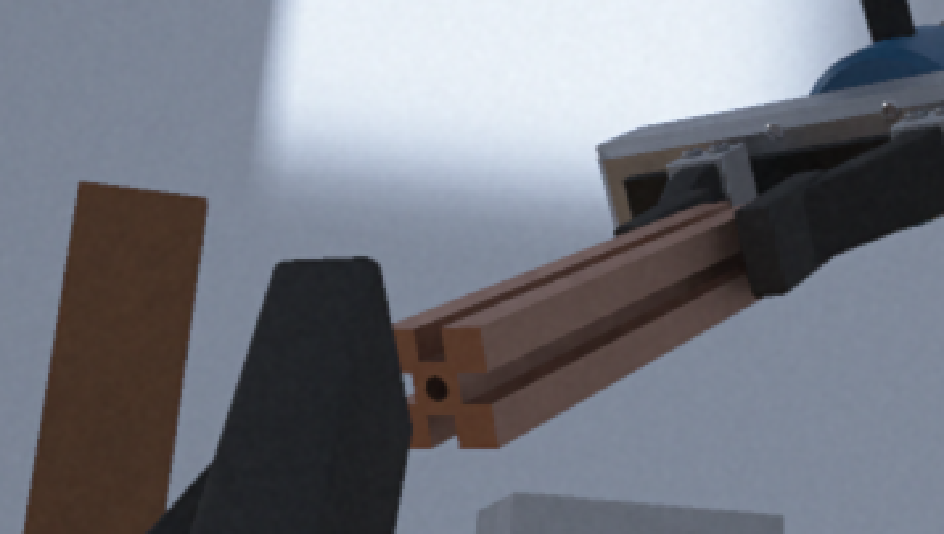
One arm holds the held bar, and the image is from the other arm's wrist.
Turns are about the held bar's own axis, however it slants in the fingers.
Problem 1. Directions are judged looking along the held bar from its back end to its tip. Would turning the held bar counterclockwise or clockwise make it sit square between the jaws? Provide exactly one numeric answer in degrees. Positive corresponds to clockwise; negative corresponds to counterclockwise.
+5

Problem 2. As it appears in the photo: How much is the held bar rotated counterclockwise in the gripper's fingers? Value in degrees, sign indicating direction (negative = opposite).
-5
